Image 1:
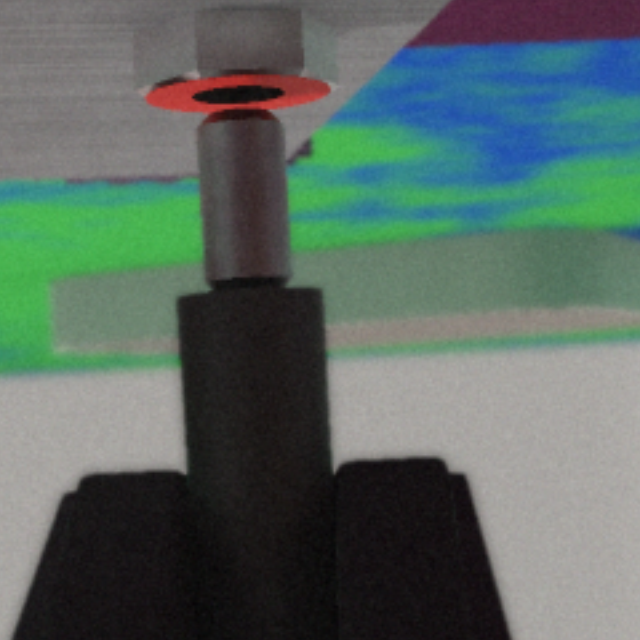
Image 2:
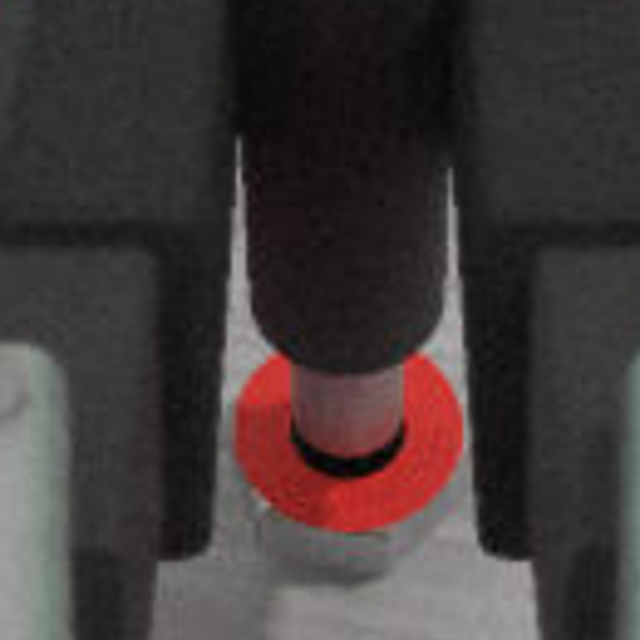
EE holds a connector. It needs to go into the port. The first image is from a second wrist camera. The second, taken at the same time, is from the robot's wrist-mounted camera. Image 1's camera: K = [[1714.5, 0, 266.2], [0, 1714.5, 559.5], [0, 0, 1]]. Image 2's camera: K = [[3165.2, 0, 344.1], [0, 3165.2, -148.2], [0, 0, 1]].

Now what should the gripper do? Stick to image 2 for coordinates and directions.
It's lined up and straight, so push it straight in.
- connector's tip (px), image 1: [239, 114]
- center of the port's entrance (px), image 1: [238, 94]
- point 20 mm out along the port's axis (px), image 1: [255, 420]
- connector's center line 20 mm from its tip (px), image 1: [258, 439]
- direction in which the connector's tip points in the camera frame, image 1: [-0.06, -1.00, -0.08]
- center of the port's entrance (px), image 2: [347, 428]
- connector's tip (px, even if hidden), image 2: [348, 416]
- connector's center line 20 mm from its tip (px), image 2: [345, 179]
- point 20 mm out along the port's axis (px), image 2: [348, 194]
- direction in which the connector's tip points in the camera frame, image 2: [0.01, 0.66, 0.75]
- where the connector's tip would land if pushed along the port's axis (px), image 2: [348, 429]
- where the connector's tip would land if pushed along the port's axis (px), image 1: [238, 94]
